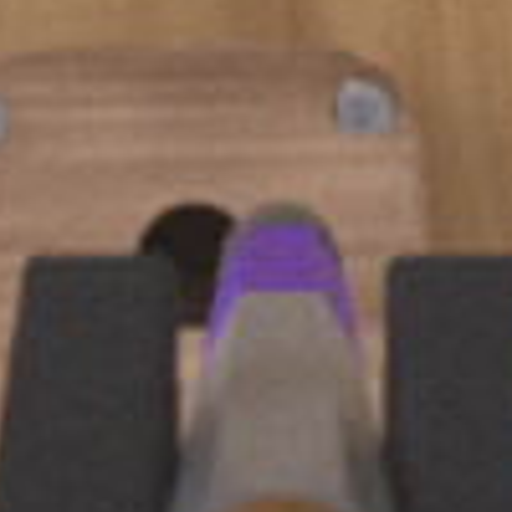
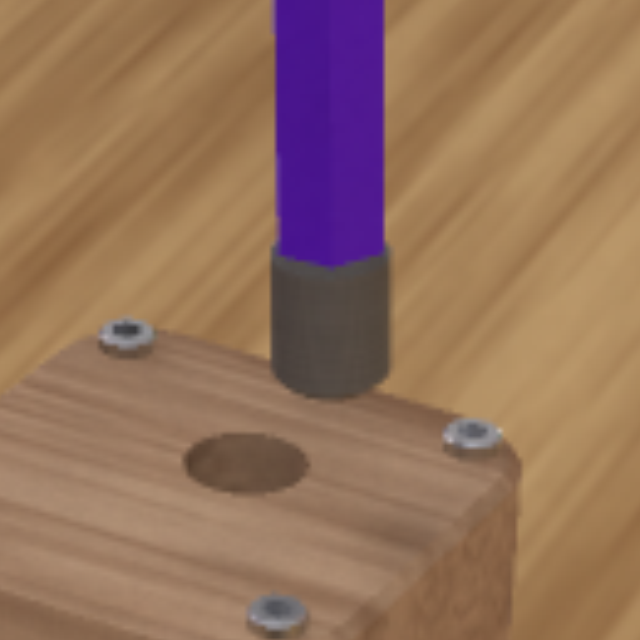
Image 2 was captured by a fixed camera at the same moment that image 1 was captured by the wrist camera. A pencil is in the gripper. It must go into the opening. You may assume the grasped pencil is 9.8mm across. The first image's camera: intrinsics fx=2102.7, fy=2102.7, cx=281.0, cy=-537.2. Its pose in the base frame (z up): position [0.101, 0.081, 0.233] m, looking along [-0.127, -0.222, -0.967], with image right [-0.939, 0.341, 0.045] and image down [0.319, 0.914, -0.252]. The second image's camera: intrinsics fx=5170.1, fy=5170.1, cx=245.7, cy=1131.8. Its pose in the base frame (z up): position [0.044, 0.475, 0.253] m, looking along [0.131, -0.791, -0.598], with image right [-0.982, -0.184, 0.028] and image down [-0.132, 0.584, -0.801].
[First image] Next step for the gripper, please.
Swing the pencil's back end 3 deg right, pivoting on its leading end. Move the pencil 7 mm left and 1 mm down in the image. Then slide it straight in.
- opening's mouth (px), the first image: (194, 265)
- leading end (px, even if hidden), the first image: (281, 263)
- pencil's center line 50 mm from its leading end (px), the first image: (281, 371)
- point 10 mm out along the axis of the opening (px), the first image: (194, 280)
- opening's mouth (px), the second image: (246, 463)
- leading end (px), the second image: (331, 378)
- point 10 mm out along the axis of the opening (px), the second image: (249, 356)
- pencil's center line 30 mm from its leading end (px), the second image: (328, 36)
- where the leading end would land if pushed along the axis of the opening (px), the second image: (326, 480)
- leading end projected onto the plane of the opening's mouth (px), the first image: (276, 250)
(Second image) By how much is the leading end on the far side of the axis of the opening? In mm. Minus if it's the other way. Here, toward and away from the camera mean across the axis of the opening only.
-2
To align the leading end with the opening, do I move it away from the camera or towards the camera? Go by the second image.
away
